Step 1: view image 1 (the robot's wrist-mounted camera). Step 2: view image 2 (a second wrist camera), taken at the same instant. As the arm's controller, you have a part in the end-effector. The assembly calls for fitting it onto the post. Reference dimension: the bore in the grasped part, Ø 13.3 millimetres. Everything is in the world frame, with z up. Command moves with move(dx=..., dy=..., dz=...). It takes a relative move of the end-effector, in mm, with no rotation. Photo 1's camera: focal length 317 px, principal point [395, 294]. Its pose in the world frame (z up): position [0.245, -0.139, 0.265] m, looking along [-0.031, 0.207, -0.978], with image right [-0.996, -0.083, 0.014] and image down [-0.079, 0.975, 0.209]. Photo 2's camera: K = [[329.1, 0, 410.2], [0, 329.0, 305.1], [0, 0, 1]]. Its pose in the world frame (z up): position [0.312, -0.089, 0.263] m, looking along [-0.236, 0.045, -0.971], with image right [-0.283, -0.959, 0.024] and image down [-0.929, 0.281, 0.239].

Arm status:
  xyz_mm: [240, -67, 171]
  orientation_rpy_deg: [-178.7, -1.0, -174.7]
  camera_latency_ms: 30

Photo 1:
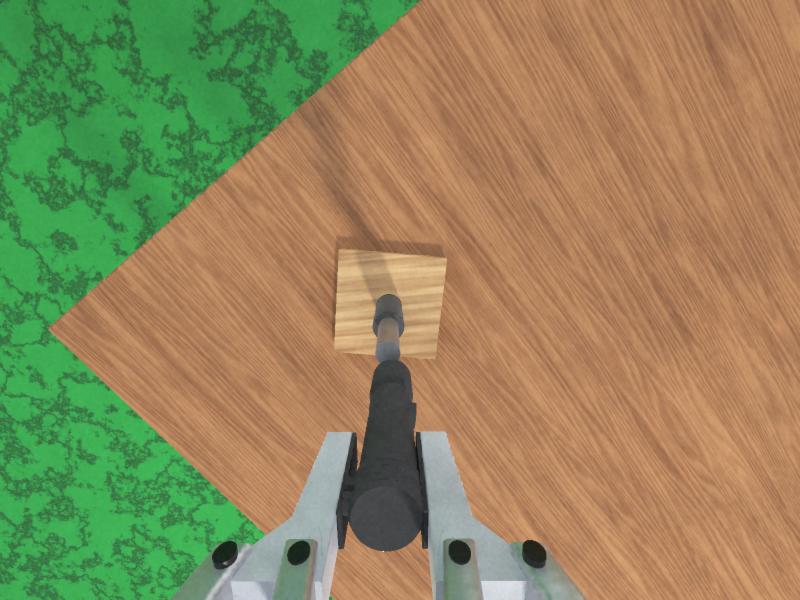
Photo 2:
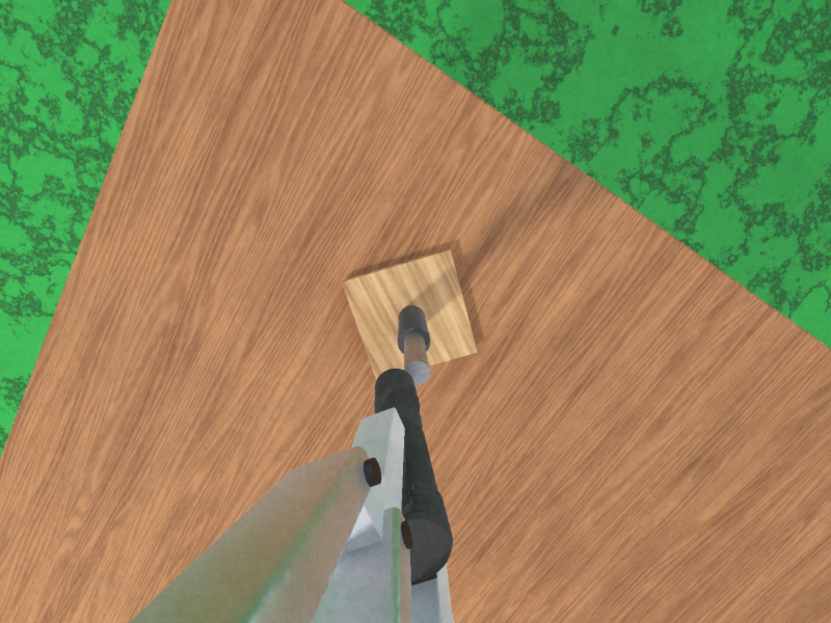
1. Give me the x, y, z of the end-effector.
[240, -67, 171]

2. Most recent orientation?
[-178.7, -1.0, -174.7]

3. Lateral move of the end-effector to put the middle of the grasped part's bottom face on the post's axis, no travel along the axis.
move(dx=3, dy=-13, dz=0)
